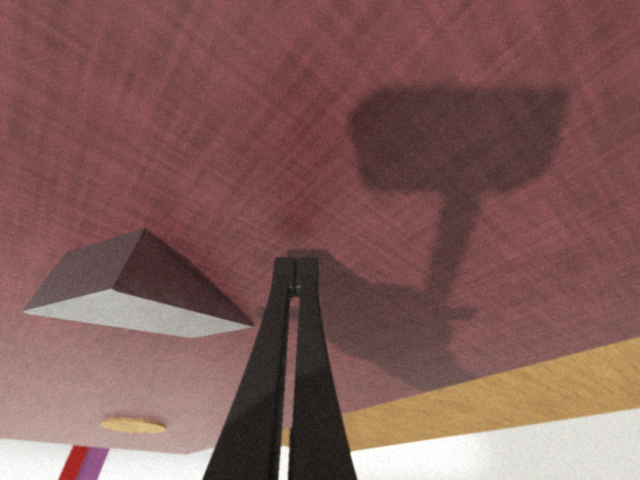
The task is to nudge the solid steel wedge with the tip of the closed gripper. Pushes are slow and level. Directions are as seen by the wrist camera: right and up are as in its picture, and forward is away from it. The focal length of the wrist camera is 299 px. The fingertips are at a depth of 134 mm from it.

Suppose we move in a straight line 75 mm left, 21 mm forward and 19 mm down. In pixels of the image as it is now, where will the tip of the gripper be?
(154, 295)

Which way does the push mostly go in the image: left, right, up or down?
left

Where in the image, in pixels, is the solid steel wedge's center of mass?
(150, 298)

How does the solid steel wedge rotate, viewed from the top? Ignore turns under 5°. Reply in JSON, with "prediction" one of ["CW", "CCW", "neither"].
{"prediction": "neither"}

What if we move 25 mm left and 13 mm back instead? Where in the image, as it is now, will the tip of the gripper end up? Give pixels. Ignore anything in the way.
(234, 264)

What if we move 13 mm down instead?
(297, 291)

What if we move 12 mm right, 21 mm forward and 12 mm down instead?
(323, 282)

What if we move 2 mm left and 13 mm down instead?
(293, 291)

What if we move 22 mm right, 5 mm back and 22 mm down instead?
(347, 315)
